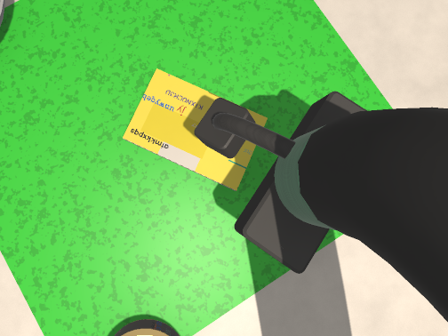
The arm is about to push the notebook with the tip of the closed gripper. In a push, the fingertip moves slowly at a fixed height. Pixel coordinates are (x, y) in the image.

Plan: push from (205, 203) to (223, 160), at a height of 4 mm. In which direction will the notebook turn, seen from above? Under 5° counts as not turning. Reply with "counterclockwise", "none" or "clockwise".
counterclockwise
